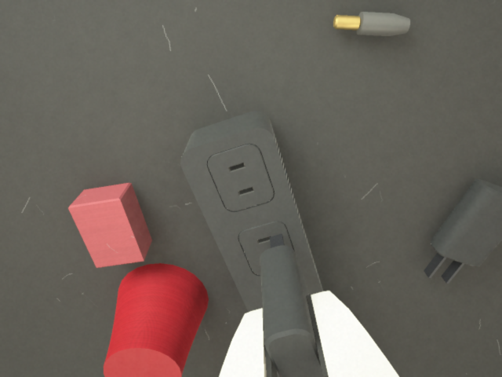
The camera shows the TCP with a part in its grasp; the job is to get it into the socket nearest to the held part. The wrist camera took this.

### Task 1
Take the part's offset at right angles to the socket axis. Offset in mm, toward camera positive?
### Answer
3.2 mm
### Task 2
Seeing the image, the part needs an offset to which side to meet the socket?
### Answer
The left
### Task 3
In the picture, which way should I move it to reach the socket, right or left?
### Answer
left
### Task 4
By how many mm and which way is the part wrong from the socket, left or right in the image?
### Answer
6.0 mm right
